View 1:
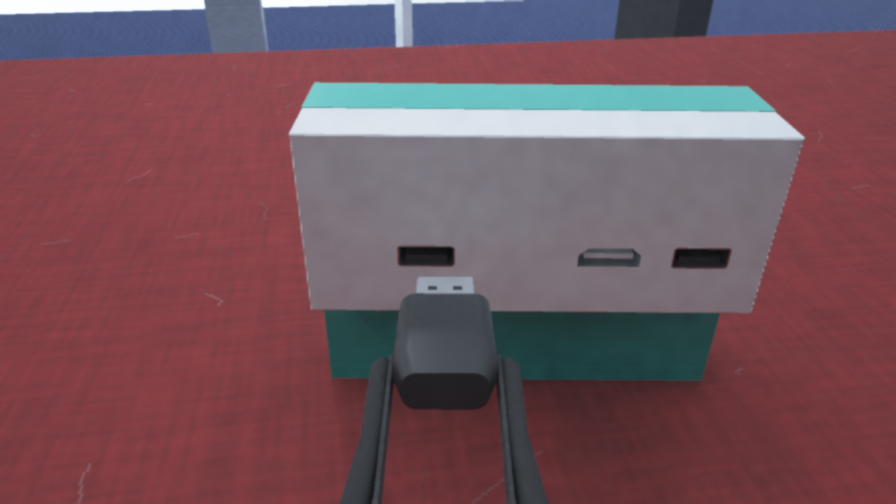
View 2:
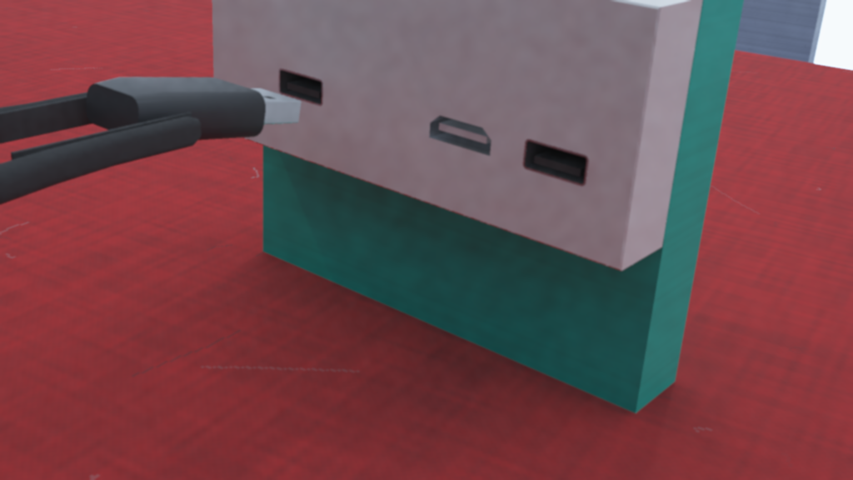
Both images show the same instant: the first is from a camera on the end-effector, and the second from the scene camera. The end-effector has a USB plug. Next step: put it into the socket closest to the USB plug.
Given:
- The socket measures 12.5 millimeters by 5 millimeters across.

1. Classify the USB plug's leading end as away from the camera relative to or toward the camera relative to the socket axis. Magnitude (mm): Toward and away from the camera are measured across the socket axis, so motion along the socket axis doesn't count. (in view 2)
4 mm toward

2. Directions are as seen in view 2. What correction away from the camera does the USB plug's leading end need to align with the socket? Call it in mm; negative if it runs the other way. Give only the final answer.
4

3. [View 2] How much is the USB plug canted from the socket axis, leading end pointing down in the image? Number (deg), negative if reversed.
8

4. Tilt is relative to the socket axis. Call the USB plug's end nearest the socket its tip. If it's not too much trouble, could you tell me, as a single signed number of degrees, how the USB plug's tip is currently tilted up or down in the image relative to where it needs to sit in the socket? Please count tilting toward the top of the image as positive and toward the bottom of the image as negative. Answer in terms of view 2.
-8°

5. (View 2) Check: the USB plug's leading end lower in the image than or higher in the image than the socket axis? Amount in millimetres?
3 mm lower

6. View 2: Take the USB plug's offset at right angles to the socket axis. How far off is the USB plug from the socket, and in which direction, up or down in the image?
3 mm down

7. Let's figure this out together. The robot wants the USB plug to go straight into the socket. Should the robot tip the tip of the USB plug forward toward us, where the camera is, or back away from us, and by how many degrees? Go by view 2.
Forward toward us, 4 degrees.

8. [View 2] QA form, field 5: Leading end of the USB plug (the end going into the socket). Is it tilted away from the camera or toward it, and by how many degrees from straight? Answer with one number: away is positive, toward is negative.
4°
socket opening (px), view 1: [426, 256]
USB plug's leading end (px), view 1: [444, 285]
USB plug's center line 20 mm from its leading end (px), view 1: [445, 331]
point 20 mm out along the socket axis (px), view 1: [423, 308]
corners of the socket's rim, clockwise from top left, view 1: [398, 246], [453, 247], [453, 265], [399, 265]
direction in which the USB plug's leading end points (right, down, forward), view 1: [-0.01, -0.39, 0.92]
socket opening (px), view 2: [300, 86]
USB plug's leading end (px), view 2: [279, 105]
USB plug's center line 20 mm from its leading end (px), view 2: [202, 107]
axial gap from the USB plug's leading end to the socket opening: 10 mm
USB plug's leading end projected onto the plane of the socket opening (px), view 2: [315, 96]
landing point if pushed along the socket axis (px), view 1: [445, 260]
